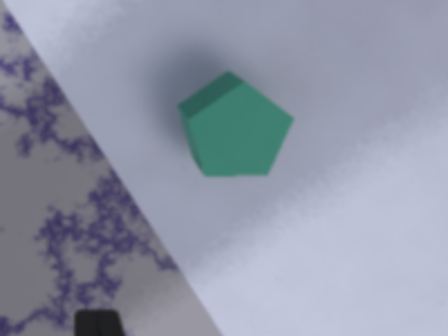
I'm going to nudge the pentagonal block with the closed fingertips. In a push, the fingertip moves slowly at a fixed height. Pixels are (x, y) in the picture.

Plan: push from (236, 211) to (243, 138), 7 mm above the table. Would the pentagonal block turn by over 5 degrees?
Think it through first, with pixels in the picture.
In the picture, it goes mostly up.
The center of mass is at (231, 127). Projected to the push's height, it's at (228, 124).
The push's line passes right of the center of mass.
Pushing up, right of the center of mass, turns it counterclockwise.
Answer: Yes
